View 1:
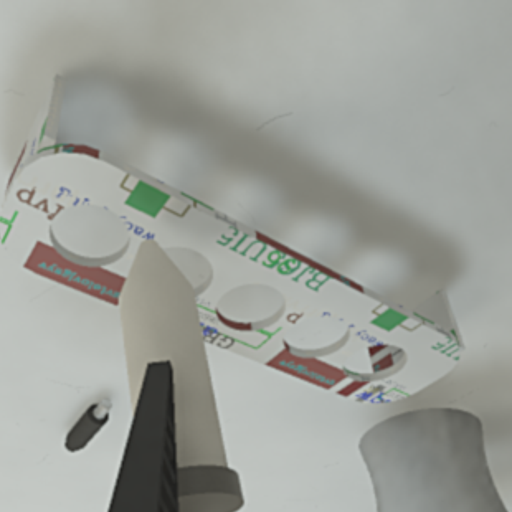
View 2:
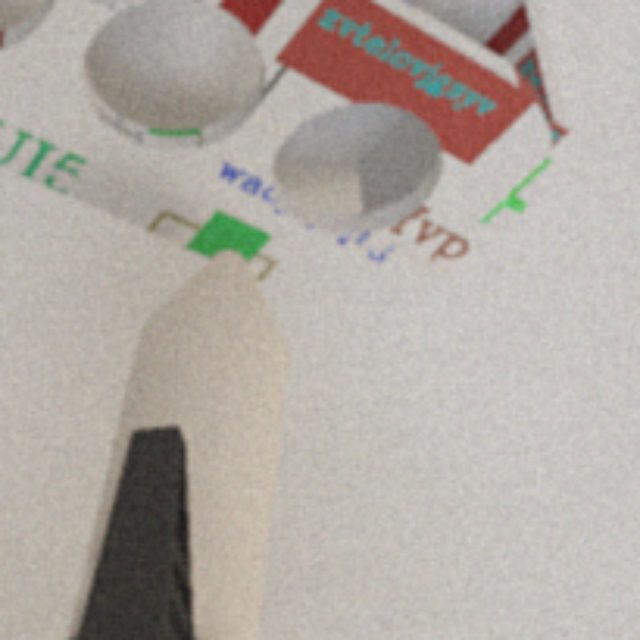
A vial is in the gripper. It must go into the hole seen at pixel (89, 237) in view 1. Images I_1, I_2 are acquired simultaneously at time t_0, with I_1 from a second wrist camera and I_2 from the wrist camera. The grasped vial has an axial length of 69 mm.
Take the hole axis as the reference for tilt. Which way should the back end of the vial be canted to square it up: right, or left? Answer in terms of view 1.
It should be canted left.
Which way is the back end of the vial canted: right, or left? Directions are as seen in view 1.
It's canted right.
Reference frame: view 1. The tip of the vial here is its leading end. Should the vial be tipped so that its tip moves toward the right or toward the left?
Its tip should move toward the right.
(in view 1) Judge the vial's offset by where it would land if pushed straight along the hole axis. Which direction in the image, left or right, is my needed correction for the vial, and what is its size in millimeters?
Left, 15.3 mm
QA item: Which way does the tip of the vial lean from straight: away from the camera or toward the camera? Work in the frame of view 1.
The tip leans 5.4° toward the camera.
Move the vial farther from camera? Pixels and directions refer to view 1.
Yes
